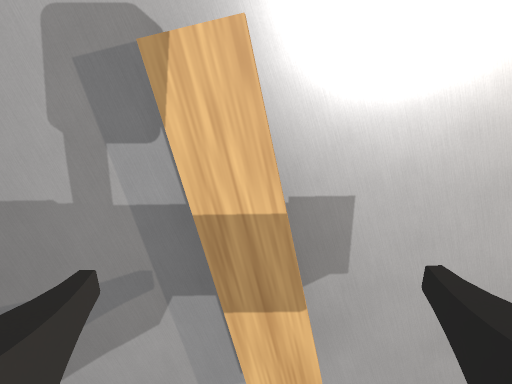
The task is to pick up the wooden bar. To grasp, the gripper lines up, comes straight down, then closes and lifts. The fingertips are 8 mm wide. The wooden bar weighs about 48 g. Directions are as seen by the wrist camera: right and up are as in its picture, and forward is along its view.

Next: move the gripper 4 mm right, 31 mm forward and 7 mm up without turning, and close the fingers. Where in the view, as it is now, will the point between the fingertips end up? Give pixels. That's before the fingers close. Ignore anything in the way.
[271, 239]

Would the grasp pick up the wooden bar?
No.

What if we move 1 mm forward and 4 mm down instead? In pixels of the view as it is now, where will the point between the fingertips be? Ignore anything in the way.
[260, 293]

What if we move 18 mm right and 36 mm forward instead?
[306, 256]

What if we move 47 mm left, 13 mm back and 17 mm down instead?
[70, 360]
